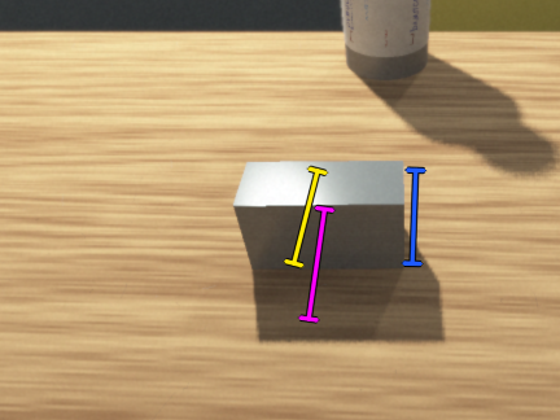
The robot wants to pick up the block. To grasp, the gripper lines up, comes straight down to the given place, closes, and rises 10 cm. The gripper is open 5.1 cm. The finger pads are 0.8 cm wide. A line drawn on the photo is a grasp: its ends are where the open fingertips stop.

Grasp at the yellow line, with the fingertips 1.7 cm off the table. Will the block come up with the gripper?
Yes.
